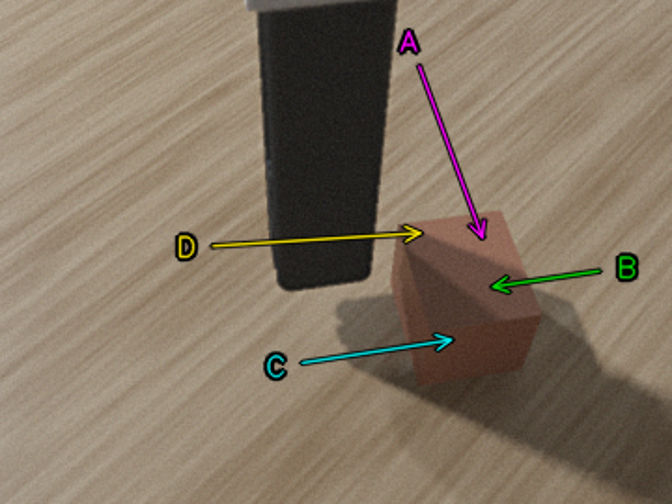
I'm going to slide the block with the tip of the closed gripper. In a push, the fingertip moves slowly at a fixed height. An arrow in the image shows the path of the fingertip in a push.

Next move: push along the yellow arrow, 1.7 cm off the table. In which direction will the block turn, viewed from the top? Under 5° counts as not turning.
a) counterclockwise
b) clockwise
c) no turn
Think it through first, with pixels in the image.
The push goes from (212, 246) to (419, 233).
In the image, it goes mostly right.
The center of mass is at (460, 297). Projected to the push's height, it's at (463, 281).
The push's line passes above the center of mass.
Pushing right, above the center of mass, turns it clockwise.
Answer: b
